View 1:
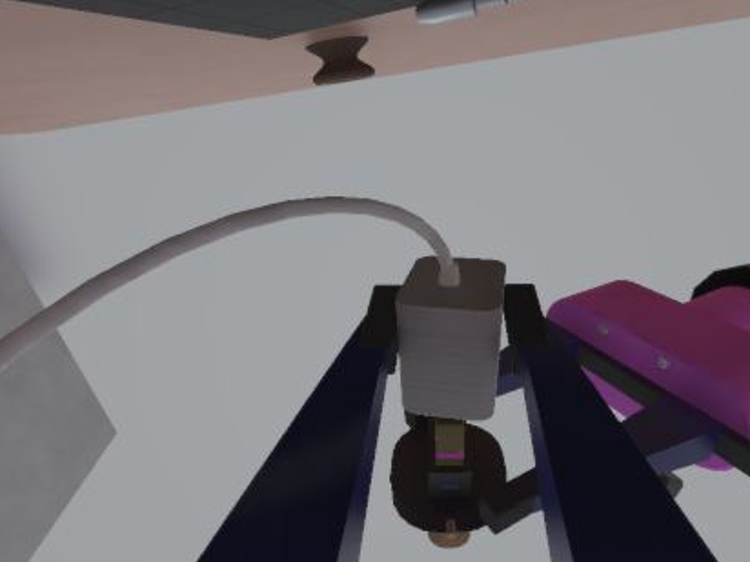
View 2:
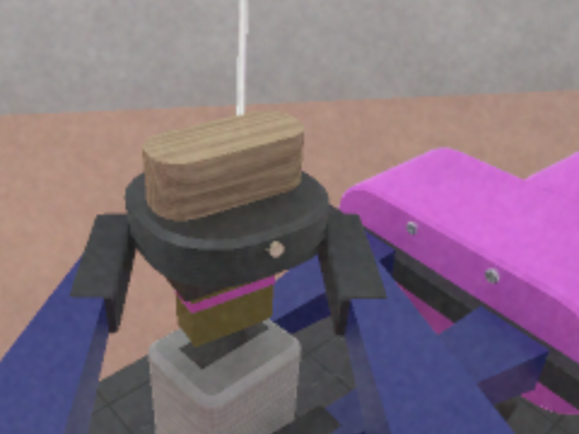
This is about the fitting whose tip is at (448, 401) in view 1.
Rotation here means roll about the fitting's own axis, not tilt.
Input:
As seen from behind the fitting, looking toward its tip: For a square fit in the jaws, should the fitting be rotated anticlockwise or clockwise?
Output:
clockwise
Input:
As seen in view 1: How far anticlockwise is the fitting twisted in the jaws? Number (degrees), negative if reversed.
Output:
-30
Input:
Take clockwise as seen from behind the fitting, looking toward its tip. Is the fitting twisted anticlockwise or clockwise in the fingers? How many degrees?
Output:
30° anticlockwise
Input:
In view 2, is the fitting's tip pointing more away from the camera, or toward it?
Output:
away
